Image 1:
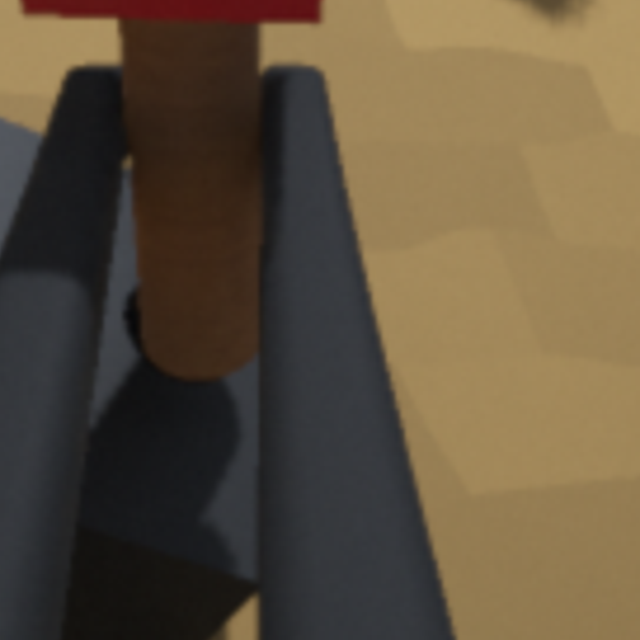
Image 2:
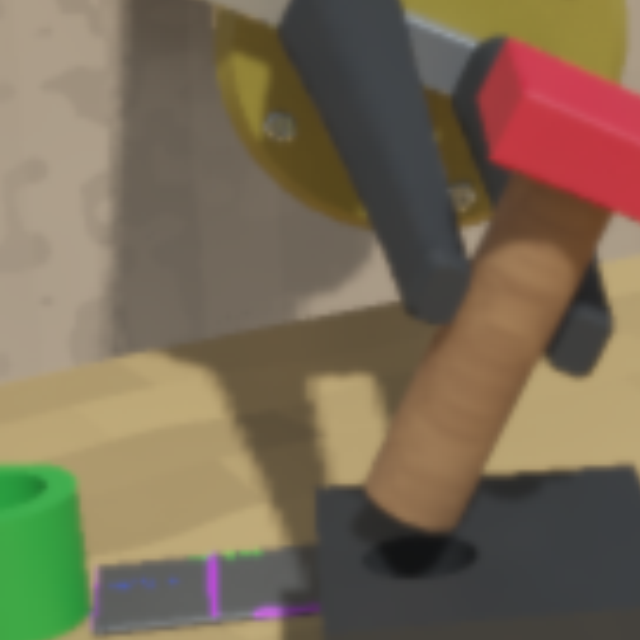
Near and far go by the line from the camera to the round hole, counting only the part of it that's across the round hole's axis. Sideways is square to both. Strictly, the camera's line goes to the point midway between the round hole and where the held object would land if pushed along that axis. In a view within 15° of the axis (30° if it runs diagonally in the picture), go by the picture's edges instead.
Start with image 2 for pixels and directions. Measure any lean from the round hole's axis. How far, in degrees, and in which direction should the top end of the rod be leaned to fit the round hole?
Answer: 26° to the left
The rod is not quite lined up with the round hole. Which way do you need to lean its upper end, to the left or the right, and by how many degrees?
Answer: To the left, 26°
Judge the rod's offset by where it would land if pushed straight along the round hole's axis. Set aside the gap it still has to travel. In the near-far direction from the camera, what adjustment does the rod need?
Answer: Move it nearer the camera.
